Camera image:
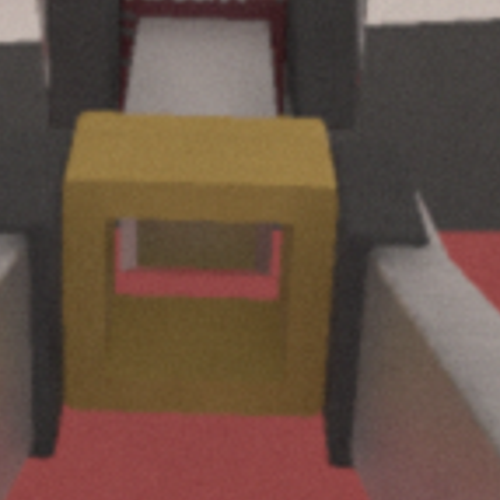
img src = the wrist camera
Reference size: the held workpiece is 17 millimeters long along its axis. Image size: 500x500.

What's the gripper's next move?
It's lined up and straight, so guide it straight on.
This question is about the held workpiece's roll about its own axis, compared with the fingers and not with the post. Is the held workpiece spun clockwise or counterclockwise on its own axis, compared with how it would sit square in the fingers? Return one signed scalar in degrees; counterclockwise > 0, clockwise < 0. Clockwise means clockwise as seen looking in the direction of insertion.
0
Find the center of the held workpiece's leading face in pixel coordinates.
(198,224)
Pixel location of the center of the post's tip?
(197,215)
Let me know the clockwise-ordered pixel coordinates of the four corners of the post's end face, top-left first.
(137,158), (260,162), (254,270), (136,266)
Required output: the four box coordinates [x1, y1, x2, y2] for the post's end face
[136, 158, 260, 270]
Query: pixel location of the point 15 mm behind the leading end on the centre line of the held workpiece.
(196,294)
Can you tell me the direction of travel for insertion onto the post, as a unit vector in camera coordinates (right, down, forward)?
[0.02, -0.39, 0.92]
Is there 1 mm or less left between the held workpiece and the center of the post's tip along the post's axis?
No
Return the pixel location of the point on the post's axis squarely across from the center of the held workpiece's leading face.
(196,227)
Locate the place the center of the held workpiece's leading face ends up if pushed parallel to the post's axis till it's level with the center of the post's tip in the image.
(198,212)
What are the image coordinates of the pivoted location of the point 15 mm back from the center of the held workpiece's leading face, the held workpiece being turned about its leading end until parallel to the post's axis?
(196,293)
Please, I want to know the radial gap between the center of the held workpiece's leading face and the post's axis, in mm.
0.4 mm
